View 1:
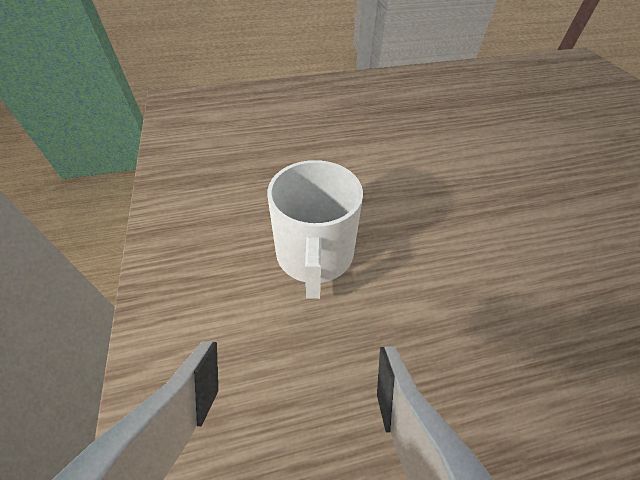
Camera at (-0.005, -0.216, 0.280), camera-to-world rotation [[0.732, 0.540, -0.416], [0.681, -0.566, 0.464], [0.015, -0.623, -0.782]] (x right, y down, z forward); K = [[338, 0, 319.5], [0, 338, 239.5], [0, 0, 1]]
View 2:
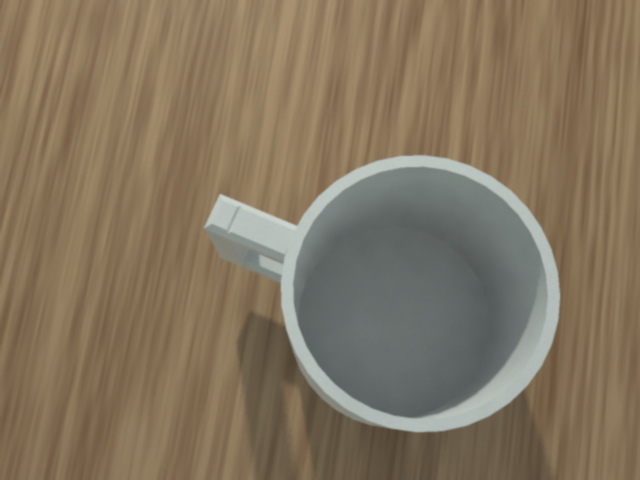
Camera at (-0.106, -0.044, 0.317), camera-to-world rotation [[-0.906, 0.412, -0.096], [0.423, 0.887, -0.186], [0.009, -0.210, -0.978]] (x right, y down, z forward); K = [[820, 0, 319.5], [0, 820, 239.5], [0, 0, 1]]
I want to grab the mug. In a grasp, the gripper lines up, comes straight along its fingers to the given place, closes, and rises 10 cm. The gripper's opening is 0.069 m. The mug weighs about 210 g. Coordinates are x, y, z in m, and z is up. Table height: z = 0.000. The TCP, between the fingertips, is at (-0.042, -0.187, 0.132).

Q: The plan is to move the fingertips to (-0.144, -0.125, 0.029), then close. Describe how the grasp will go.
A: A finger hits the mug on the way in.

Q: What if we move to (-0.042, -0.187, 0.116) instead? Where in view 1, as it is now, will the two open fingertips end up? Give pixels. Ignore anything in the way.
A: (225, 377) and (373, 382)
